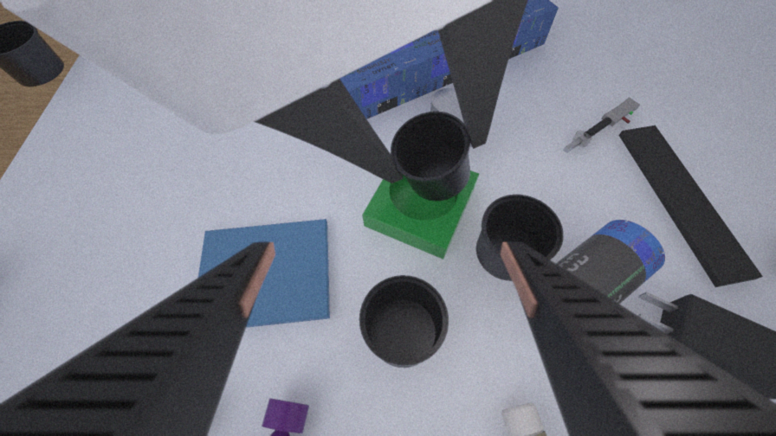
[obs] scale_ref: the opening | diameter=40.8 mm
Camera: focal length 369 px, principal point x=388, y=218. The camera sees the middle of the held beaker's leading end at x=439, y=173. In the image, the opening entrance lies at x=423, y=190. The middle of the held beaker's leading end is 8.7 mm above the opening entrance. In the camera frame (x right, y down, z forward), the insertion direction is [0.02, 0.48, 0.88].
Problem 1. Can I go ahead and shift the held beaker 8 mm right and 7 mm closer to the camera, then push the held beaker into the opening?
No. That move goes the wrong way. Tilt the held beaker's tail end 14° right and 9° farther from the camera, pivoting on its lower end. Shift the held beaker 8 mm left and 7 mm closer to the camera. Then push it straight in.
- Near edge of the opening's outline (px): x=419, y=219
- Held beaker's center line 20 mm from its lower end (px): x=432, y=155
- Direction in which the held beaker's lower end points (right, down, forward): [0.29, 0.37, 0.88]
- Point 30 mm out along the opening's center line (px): x=427, y=158
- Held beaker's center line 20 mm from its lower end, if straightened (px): x=442, y=151
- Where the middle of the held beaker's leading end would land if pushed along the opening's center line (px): x=437, y=181
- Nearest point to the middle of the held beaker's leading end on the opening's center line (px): x=424, y=181
